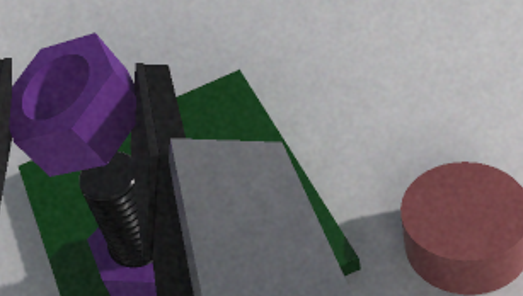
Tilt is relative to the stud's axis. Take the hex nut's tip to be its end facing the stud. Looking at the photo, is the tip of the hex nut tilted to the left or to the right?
To the right.

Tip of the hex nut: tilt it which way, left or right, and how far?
15° to the left

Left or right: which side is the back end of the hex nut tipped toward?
Left

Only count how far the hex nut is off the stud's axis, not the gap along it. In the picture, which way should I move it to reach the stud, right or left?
left

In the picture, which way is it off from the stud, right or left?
right

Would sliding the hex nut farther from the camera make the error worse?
No

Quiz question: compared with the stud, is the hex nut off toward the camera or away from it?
Toward it

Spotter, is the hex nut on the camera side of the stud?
Yes

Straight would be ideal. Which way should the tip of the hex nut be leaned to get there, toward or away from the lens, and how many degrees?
Away from the lens, 5°

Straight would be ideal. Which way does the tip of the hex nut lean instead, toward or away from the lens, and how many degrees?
Toward the lens, 5°

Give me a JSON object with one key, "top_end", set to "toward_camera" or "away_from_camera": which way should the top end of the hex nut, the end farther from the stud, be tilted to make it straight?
{"top_end": "toward_camera"}
